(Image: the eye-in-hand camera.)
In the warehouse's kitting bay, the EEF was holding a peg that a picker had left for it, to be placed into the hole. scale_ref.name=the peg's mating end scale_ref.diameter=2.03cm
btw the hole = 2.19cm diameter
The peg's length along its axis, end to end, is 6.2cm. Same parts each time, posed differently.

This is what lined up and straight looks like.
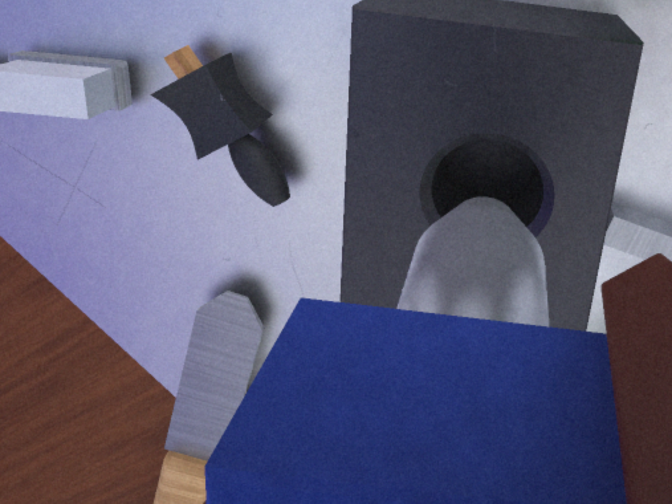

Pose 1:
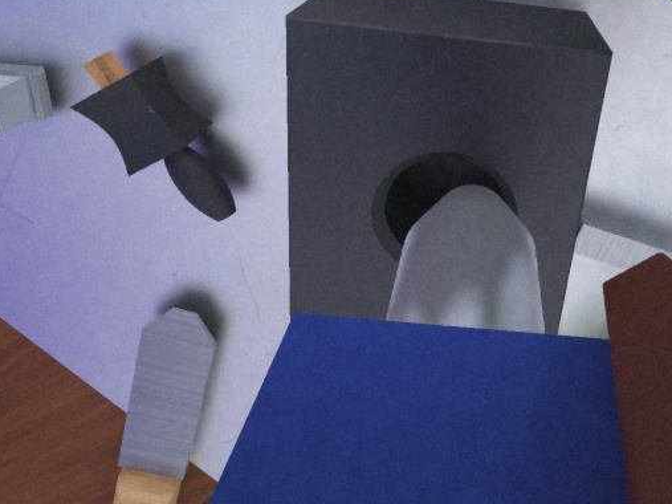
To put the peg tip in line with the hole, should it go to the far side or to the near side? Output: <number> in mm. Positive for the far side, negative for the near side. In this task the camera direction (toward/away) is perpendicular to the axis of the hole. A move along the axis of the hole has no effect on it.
2.8
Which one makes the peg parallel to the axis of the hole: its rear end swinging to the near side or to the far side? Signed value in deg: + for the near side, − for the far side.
0
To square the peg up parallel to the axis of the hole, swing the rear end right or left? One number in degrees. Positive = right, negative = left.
0

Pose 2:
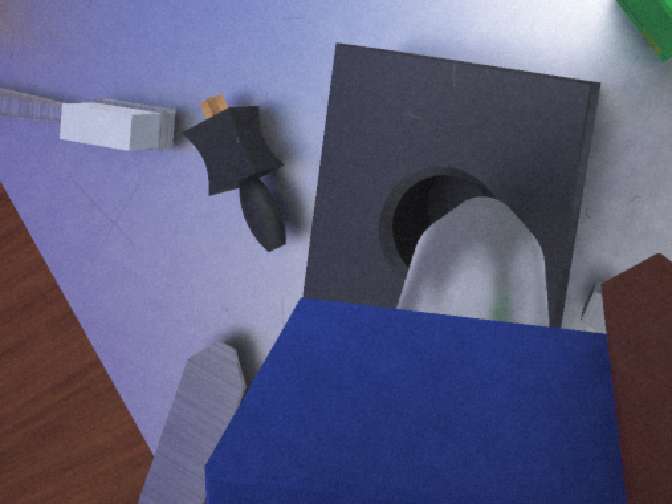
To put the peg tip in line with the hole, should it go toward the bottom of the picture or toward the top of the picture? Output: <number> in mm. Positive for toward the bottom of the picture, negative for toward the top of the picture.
4.0
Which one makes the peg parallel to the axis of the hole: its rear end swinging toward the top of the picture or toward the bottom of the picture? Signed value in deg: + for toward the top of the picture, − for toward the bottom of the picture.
16
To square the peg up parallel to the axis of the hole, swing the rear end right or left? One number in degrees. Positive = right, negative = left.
-10

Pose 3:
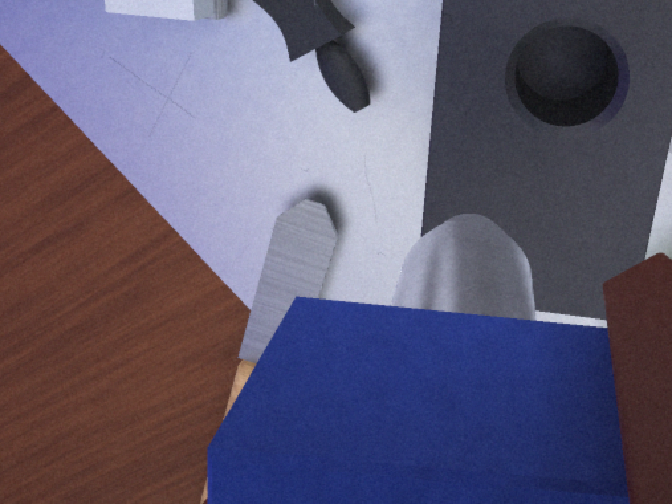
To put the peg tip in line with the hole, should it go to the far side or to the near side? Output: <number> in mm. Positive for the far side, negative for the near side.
-23.0
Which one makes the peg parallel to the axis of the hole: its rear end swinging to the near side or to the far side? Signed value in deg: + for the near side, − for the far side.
-2
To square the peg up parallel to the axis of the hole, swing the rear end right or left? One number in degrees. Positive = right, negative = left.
-3

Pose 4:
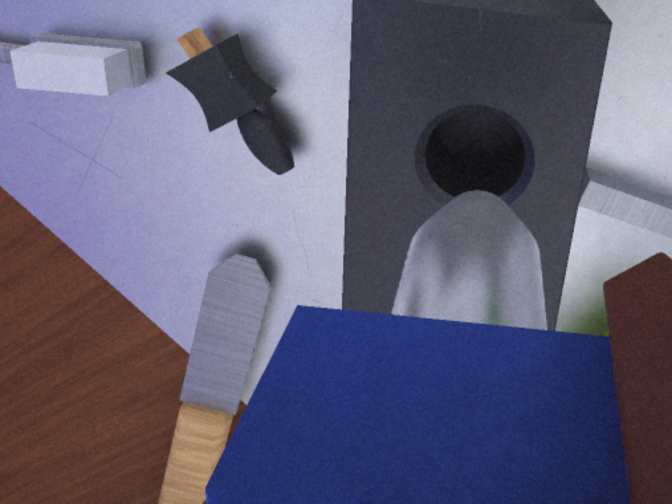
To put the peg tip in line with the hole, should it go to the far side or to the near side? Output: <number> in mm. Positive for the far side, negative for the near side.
1.4
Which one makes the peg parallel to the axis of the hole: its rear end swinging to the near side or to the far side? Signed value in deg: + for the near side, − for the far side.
0
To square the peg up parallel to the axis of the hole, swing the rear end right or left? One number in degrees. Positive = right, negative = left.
0
